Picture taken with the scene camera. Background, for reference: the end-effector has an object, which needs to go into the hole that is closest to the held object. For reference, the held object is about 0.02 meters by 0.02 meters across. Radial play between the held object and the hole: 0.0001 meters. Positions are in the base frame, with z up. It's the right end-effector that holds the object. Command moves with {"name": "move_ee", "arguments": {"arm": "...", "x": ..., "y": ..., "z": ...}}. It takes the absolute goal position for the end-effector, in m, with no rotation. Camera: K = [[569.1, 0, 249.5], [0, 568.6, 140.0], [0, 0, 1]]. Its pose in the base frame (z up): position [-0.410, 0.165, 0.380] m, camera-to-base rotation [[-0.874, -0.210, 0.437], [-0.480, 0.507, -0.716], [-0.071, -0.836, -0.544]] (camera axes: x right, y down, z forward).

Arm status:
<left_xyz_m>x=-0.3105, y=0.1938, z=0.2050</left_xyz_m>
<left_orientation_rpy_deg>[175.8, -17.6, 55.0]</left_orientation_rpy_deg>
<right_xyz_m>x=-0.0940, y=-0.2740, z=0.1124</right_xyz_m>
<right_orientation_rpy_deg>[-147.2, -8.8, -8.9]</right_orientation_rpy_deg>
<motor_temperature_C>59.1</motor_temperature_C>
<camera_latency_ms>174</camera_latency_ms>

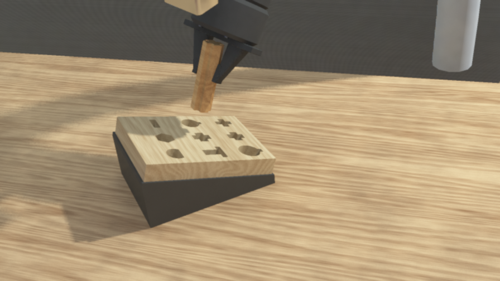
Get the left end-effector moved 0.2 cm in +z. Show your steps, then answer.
Now at x=-0.3105, y=0.1938, z=0.2050
Move by x=0.0000, y=0.0000, z=0.0020
x: -0.3105 + 0.0000 = -0.3105
y: 0.1938 + 0.0000 = 0.1938
z: 0.2050 + 0.0020 = 0.2070
So: {"name": "move_ee", "arguments": {"arm": "left", "x": -0.3105, "y": 0.1938, "z": 0.2070}}
